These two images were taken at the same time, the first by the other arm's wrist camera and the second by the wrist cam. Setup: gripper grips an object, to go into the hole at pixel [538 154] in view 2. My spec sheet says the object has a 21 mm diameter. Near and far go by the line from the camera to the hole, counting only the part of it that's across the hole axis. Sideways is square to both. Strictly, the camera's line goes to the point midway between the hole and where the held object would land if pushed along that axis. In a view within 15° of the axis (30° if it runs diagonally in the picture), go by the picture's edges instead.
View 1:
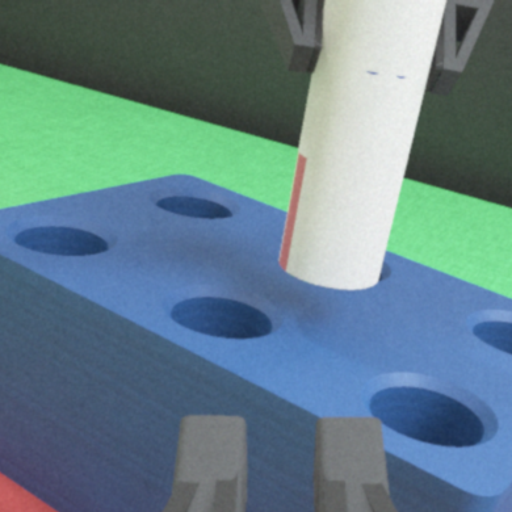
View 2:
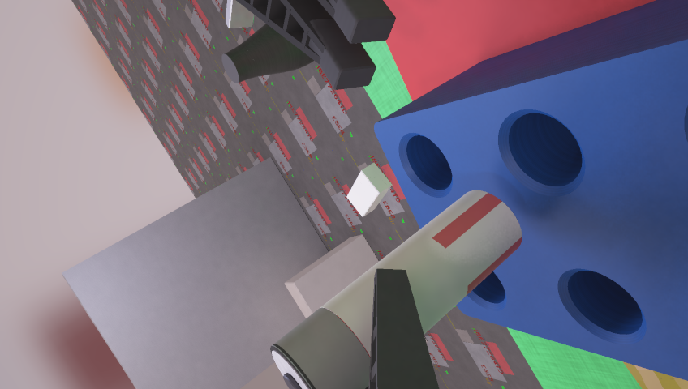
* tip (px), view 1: (328, 270)
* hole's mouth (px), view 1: (223, 310)
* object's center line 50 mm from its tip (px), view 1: (383, 10)
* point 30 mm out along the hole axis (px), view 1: (244, 169)
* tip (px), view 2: (490, 221)
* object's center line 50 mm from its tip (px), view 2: (361, 330)
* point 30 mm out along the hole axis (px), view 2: (462, 212)
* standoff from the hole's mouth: 11.1 mm
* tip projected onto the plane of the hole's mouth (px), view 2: (514, 201)
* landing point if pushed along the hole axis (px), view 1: (317, 318)

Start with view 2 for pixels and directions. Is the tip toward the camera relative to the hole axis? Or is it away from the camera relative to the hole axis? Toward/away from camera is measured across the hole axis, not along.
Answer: away

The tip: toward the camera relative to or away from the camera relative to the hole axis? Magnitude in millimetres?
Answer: away, 19.6 mm

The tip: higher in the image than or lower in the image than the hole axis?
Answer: lower

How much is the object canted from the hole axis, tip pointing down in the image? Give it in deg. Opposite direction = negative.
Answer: -1
